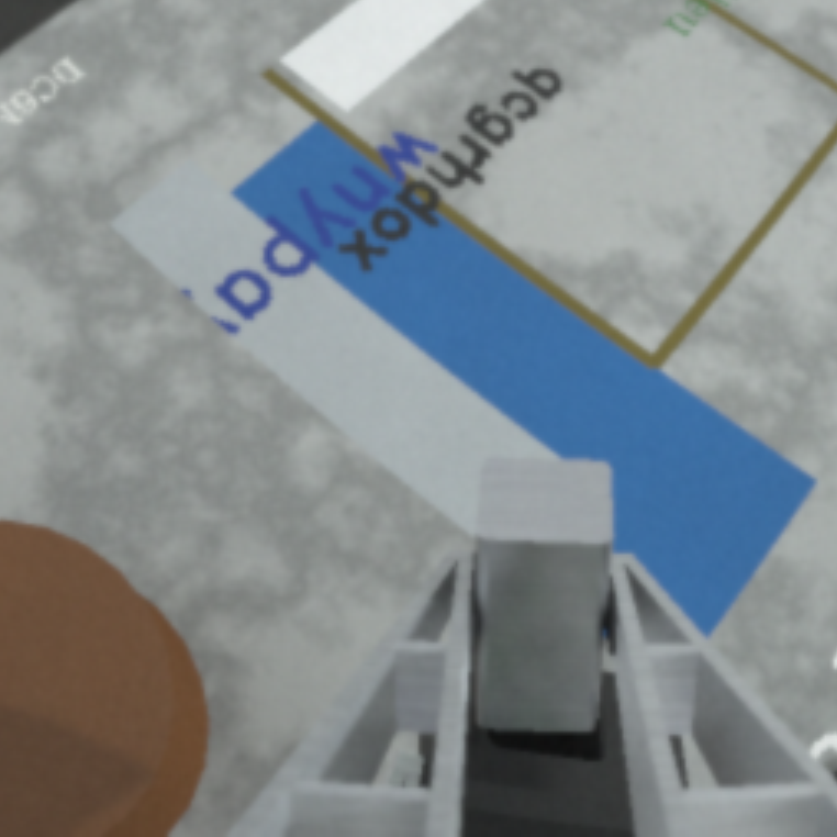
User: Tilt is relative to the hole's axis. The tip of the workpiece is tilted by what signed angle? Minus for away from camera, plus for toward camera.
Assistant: -5°
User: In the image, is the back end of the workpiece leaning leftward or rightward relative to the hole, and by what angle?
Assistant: Leftward, 12°
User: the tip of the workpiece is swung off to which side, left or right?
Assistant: right
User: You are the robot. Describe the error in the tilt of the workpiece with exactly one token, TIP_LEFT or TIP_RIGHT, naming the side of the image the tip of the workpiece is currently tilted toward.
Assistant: TIP_RIGHT
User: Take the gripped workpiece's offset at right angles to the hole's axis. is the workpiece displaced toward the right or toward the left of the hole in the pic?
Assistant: toward the left
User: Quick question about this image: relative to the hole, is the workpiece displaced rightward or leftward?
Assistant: It's displaced leftward.
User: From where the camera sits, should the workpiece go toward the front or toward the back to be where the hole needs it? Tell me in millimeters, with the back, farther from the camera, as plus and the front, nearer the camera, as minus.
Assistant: +3.8 mm
